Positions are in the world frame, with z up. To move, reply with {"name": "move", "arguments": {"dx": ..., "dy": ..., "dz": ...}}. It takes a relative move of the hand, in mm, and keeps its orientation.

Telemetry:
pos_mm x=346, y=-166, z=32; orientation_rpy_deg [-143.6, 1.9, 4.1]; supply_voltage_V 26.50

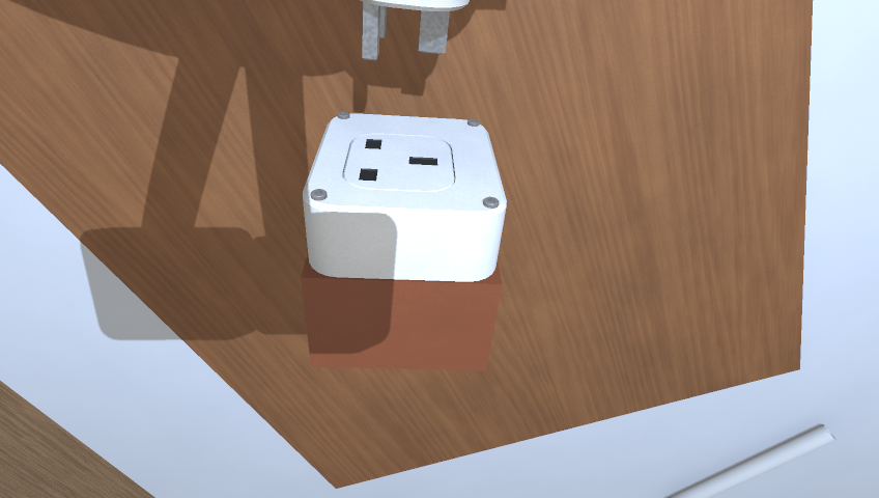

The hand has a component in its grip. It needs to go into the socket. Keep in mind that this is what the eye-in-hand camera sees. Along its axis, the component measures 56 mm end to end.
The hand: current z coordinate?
32 mm
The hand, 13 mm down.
{"name": "move", "arguments": {"dx": 0, "dy": 0, "dz": -13}}
